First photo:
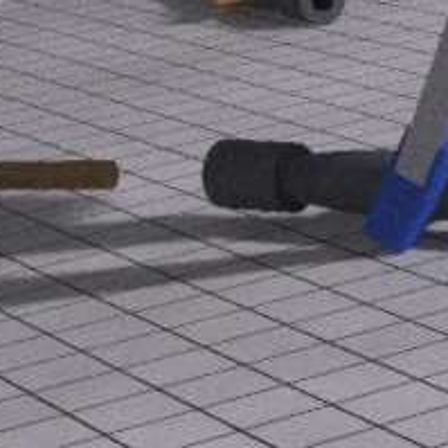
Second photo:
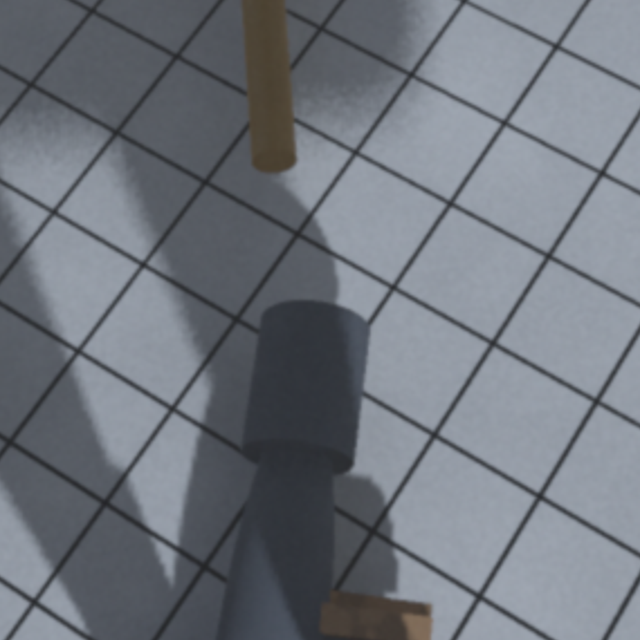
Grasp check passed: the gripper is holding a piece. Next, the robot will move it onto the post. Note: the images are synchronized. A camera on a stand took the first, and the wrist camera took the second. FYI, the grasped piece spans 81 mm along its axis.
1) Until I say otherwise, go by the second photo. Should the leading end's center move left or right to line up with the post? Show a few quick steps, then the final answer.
Leading end at (315, 322), post at (274, 161)
Gap along the axis ≈ 19.5 mm
Pushed straight on, it lands at (303, 163)
Its miss has a component of 28.6 px right
Scale that way ≈ 9.02 px/mm
Offset = 28.6 / 9.02 = 3.2 mm
Answer: left
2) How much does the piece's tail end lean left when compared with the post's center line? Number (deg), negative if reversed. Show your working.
Leading end at (315, 322)
30 mm back along its center line: (277, 599)
If it were straight, that would be at (337, 602)
The difference has a component of 59.8 px left
At about 10.23 px/mm, that's 59.8 / 10.23 = 5.8 mm
Its tail end leans asin(5.8 / 30) = 11° that way, so its leading end points right
Answer: 11
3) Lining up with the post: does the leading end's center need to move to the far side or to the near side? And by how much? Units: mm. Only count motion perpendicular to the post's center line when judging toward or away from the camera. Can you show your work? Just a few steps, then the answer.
The second photo: leading end at (315, 322), post at (274, 161)
The first photo: leading end at (223, 173), post at (111, 174)
Let g be the gap along the axis, d the offset away from the second photo's camera, and s the offset to the right in the second photo
s ≈ 3.2 mm
In the second photo it looks 17.0 mm out along the axis: 0.85 g + 0.53 d - 0.01 s = 17.0
In the first photo it looks -0.1 mm across the axis (down is positive): 0.96 d - 0.3 s = -0.1
Solving: g = 19.5 mm, d = 0.9 mm
Answer: 0.9 mm to the near side
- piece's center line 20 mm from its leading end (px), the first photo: (318, 179)
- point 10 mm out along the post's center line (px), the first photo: (163, 174)
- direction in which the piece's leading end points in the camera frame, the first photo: [-0.87, -0.04, 0.49]
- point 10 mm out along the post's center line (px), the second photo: (279, 241)
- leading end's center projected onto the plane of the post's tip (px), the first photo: (121, 174)
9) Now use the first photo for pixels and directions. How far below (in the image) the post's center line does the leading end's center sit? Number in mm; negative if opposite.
-0.1
